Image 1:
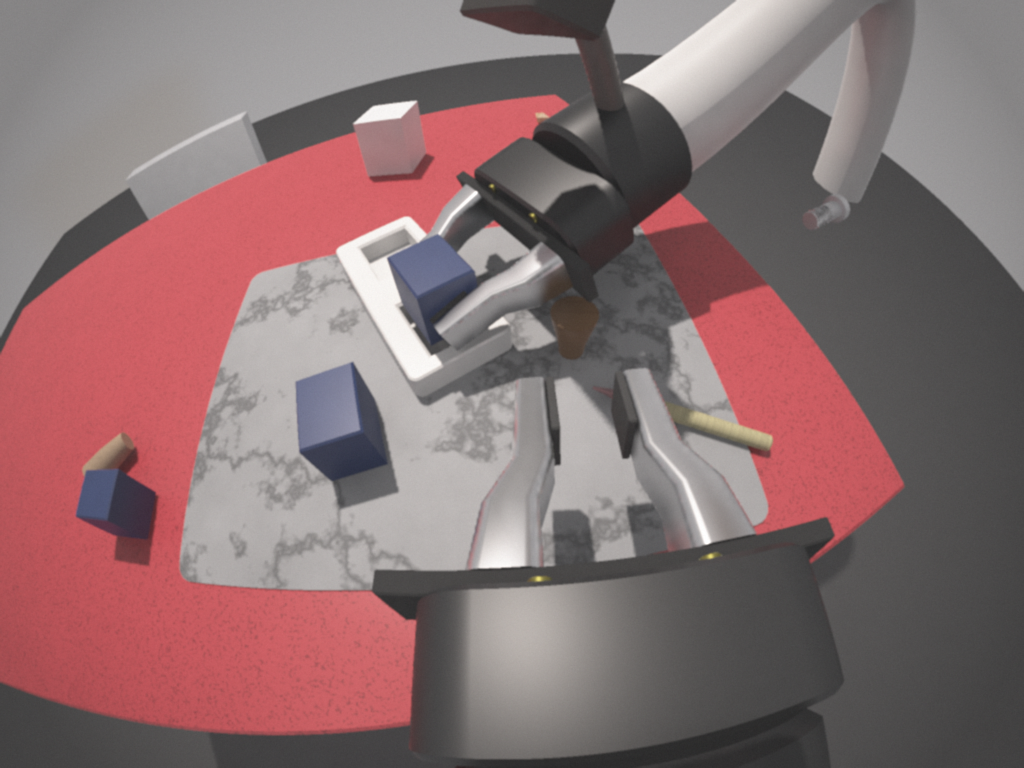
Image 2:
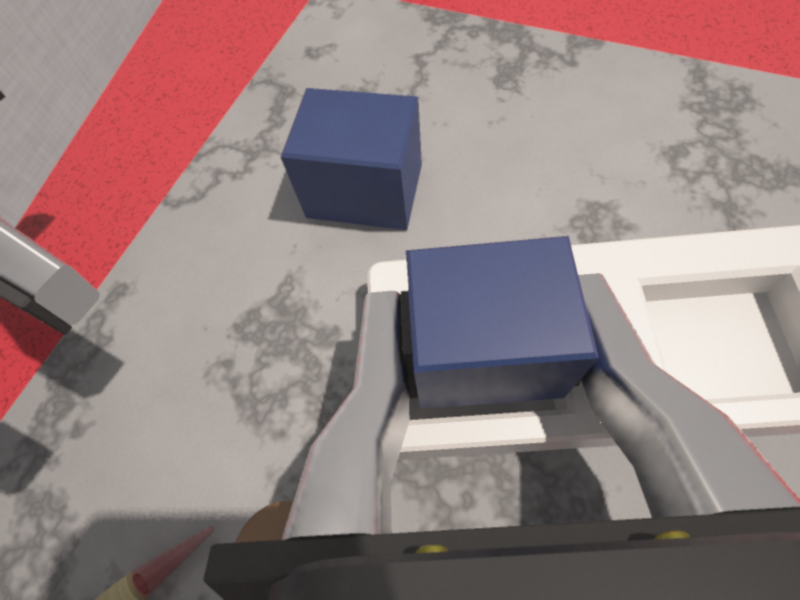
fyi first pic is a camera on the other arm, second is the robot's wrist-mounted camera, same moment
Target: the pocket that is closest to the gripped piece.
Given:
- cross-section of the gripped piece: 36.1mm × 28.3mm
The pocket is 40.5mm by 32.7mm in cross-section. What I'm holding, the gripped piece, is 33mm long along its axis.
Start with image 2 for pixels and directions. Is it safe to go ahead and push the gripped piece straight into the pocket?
Yes. It's lined up and straight, so guide it straight in.
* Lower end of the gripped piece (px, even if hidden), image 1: [440, 311]
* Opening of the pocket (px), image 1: [441, 313]
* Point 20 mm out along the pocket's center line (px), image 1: [434, 284]
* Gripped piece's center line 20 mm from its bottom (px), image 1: [433, 283]
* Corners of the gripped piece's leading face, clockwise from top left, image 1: [404, 304], [447, 282], [479, 320], [432, 344]
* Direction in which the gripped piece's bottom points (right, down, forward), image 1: [0.05, 0.55, 0.83]
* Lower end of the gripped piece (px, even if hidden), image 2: [484, 351]
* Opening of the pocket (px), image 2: [479, 352]
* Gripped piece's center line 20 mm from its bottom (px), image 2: [490, 322]
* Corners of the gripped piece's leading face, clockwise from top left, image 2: [416, 312], [539, 301], [558, 395], [424, 405]
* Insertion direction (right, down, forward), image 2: [0.08, 0.43, 0.90]
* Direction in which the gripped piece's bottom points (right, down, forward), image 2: [0.09, 0.44, 0.90]
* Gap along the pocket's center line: 0.2 mm
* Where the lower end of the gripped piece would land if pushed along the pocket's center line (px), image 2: [484, 352]
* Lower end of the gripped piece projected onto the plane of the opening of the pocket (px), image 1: [440, 312]
